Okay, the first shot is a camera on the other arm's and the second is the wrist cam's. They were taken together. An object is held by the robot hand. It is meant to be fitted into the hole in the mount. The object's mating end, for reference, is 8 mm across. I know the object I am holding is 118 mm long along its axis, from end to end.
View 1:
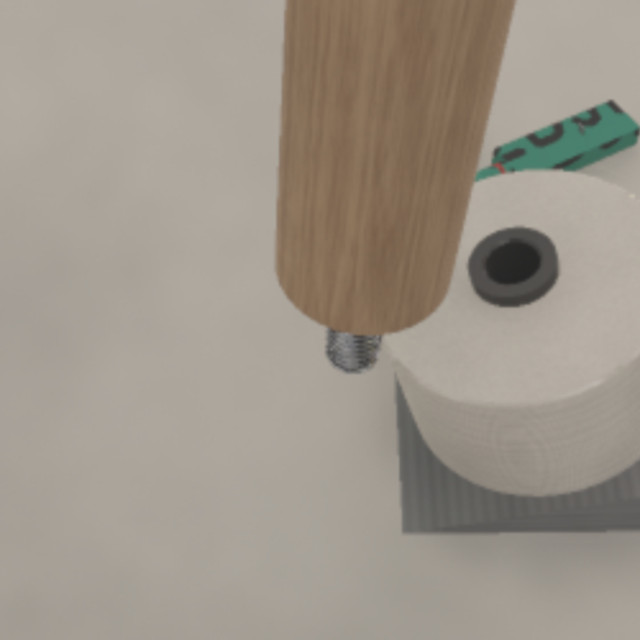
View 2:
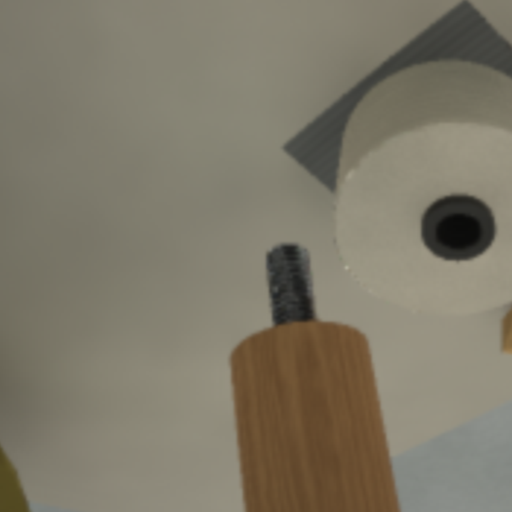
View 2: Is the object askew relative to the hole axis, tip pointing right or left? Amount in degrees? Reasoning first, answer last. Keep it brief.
Tip at (286, 254)
30 mm back along its center line: (307, 408)
If it were straight, that would be at (262, 383)
The difference has a component of 40.4 px right
At about 6.38 px/mm, that's 40.4 / 6.38 = 6.3 mm
Its tail end leans asin(6.3 / 30) = 12° that way, so its tip points left
Answer: 12 degrees left
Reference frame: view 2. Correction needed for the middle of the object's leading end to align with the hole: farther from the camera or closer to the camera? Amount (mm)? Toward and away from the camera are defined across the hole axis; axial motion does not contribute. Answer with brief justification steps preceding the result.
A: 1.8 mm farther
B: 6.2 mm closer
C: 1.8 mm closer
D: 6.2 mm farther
View 2: tip at (286, 254), hole at (458, 232)
View 1: tip at (351, 352), hole at (512, 261)
Let g be the gap along the axis, d the offset away from view 2's camera, and s the offset to the right in view 2
s ≈ -32.1 mm
In view 2 it looks 0.7 mm out along the axis: 0.62 g + 0.77 d + 0.15 s = 0.7
In view 1 it looks -7.3 mm out along the axis: 0.66 g - 0.57 d + 0.49 s = -7.3
Solving: g = 11.2 mm, d = -1.8 mm
Answer: A
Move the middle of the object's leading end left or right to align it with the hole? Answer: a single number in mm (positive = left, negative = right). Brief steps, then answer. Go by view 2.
Tip at (286, 254), hole at (458, 232)
Gap along the axis ≈ 11.2 mm
Pushed straight in, it lands at (294, 216)
Its miss has a component of 165.7 px left
Scale that way ≈ 5.17 px/mm
Offset = 165.7 / 5.17 = 32.1 mm
Answer: -32.1
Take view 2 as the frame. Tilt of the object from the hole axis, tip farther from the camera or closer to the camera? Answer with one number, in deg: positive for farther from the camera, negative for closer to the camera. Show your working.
If it were straight, the object would be seen about 41° from end-on
It's seen about 56° from end-on
Its tail end leans 56 - 41 = 15° farther from the camera, so its tip points closer to the camera
Answer: -15
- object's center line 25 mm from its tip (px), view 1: (367, 241)
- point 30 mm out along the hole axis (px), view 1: (478, 125)
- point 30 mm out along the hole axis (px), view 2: (469, 347)
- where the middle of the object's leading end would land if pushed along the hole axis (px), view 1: (371, 395)
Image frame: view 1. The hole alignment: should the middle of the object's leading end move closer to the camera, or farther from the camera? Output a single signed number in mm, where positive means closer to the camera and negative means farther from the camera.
-16.4
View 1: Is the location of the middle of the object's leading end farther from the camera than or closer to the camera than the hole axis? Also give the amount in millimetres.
16.4 mm closer
